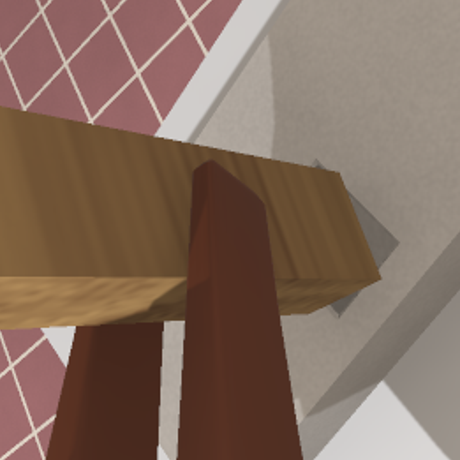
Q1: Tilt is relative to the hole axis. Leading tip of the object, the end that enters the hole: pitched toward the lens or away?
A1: Away
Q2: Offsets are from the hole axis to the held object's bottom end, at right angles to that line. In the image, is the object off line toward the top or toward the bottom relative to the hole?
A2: Toward the bottom
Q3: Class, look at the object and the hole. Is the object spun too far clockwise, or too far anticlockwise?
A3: clockwise
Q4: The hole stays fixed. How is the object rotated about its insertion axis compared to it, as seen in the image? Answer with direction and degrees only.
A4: clockwise 23.8 degrees
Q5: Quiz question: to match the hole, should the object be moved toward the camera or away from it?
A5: Away from it
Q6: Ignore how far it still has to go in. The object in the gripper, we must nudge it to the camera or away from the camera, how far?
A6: Away from the camera, 0.9 mm.
